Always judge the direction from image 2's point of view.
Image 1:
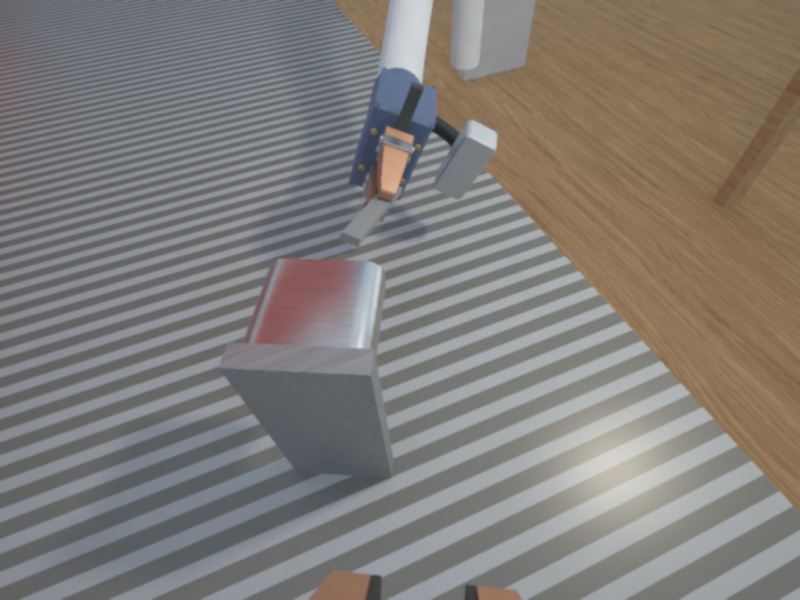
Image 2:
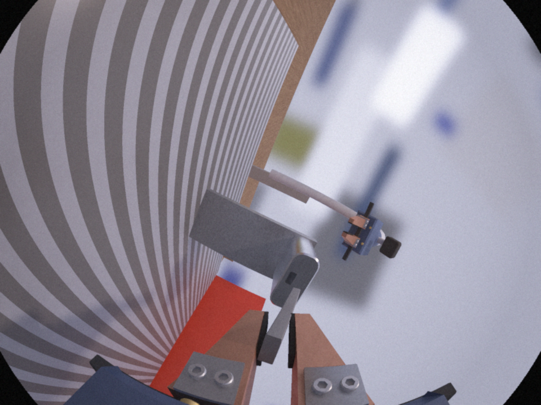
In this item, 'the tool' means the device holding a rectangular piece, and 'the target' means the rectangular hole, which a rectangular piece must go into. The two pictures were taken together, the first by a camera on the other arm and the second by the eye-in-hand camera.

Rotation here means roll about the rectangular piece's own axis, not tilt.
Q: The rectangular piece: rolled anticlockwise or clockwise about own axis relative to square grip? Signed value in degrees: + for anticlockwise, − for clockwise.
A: -11.4
